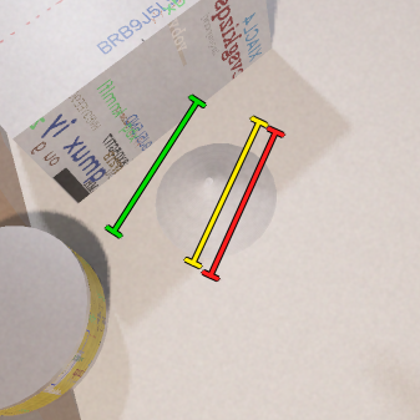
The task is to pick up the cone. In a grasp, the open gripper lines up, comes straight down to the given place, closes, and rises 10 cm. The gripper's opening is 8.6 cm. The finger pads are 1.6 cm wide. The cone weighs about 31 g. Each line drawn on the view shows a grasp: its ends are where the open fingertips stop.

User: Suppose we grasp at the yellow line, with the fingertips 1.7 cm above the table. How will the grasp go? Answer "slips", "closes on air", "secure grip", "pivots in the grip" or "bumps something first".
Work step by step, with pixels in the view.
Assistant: Open fingertips: (193, 262) and (259, 121)
Way in: clear.
The fingers overlap it by 0.9 cm from their tips.
They meet a corner or a slope.
That's too steep for friction to hold.
Answer: slips
